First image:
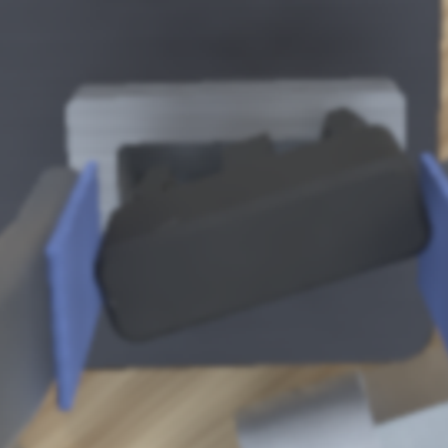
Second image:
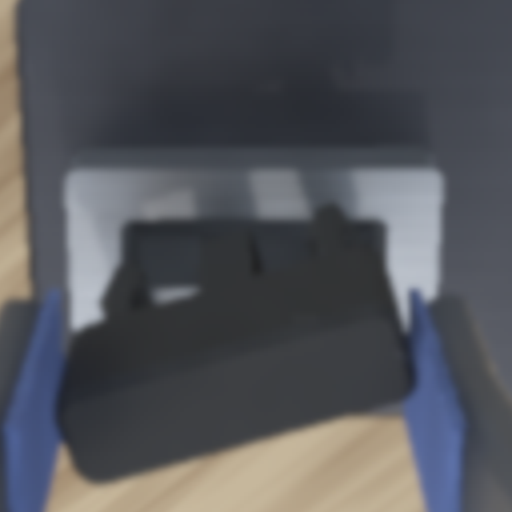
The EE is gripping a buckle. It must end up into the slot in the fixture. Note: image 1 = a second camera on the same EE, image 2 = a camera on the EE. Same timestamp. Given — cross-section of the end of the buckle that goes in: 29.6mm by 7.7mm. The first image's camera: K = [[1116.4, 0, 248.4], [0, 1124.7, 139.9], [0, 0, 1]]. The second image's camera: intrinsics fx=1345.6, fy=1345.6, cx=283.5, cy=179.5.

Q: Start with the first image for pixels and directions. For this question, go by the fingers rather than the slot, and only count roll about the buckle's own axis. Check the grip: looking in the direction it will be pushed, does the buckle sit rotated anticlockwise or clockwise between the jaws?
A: It sits rotated anticlockwise between the jaws.

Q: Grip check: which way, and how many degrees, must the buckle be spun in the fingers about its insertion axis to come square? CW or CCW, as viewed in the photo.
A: CW 17°

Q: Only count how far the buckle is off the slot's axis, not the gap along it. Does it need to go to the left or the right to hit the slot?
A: left

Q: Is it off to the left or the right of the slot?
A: right

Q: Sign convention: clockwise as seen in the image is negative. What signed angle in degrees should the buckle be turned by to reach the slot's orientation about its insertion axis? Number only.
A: -17

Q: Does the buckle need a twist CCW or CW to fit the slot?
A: It needs a 17° twist CW.

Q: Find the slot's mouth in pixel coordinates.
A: (237, 174)

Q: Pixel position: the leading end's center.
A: (255, 165)

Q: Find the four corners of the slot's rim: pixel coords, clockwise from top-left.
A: (114, 143), (358, 137), (357, 204), (118, 210)

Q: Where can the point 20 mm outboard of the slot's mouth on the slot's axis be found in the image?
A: (238, 224)

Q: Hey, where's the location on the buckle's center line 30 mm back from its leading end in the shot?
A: (261, 246)

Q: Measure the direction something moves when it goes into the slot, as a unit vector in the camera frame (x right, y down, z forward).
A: [-0.02, -0.25, 0.97]

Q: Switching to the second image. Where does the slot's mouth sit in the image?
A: (254, 254)

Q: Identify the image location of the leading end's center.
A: (235, 263)

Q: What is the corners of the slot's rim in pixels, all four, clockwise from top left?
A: (119, 219), (389, 217), (386, 288), (121, 290)

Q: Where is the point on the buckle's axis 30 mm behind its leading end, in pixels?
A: (235, 387)

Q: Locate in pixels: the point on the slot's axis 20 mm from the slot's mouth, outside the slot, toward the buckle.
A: (257, 330)

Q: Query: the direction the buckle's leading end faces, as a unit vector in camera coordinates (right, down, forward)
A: [-0.04, -0.33, 0.94]

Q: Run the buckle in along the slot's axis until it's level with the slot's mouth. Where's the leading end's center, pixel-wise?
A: (235, 262)

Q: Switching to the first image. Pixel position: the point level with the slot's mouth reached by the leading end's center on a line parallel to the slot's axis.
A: (255, 165)

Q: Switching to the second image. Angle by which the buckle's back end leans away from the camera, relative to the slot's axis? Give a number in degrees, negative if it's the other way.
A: 0

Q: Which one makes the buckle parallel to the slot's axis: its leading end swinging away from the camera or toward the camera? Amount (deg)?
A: 0 deg

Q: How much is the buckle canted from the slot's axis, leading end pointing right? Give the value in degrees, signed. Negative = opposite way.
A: 0
